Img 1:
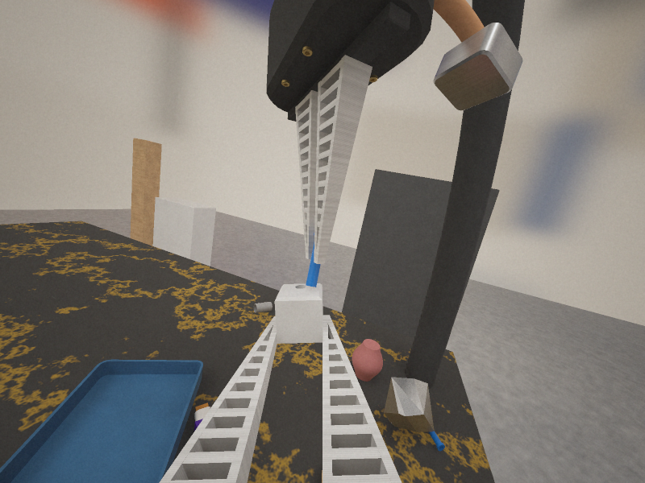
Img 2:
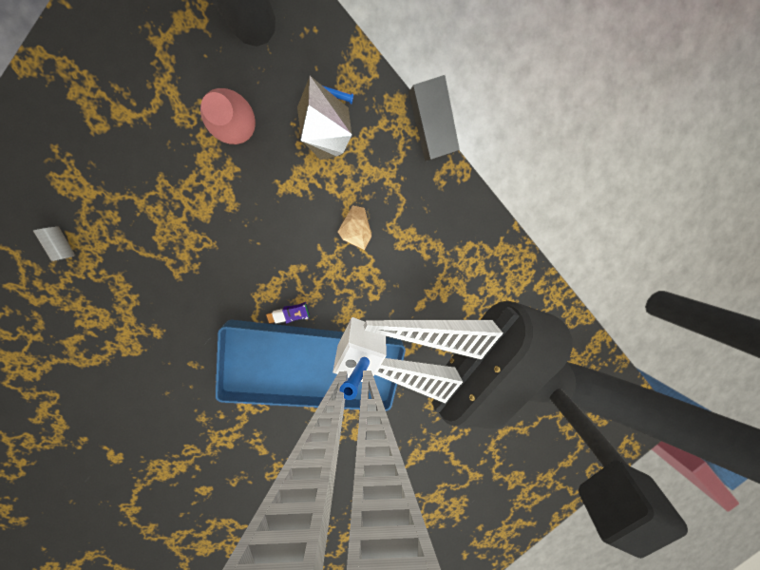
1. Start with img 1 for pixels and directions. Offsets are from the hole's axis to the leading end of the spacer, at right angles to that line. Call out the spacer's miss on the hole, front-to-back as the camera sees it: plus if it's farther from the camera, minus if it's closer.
-7.0 mm
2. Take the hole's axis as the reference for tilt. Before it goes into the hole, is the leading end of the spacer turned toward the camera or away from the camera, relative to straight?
toward
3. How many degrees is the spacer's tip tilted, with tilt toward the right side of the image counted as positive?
-14°
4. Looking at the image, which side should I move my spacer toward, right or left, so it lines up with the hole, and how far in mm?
Left, 6.4 mm
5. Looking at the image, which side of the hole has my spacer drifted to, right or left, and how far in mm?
Right, 6.4 mm
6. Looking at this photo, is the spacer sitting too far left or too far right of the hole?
It's sitting too far right.
